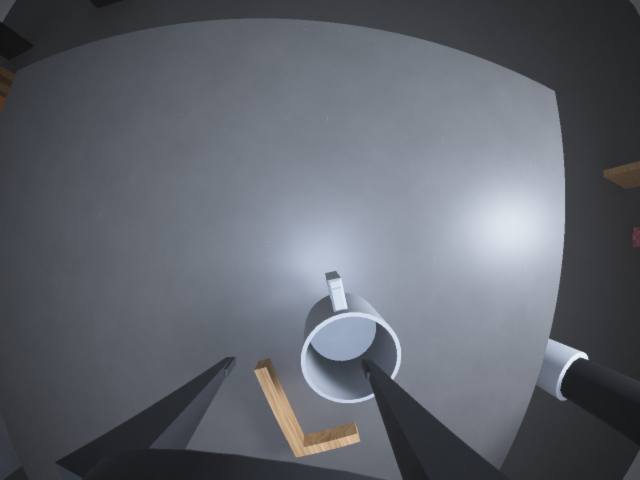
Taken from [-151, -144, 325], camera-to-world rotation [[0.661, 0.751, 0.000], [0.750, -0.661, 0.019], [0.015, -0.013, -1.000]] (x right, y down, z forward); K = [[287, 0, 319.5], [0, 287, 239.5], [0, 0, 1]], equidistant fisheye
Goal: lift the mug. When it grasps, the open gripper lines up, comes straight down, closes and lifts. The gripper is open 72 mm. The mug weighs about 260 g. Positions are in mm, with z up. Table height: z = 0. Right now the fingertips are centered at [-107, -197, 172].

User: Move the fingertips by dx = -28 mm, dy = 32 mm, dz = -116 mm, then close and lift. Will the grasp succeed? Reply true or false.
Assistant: false

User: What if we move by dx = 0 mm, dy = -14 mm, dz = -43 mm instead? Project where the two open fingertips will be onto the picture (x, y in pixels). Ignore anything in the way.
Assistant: [238, 348] and [337, 351]

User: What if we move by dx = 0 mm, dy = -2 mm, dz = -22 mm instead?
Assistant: [243, 349] and [354, 351]

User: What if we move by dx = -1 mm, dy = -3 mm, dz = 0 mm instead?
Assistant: [230, 361] and [355, 364]

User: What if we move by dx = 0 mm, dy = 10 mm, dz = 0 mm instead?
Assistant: [248, 350] and [375, 351]
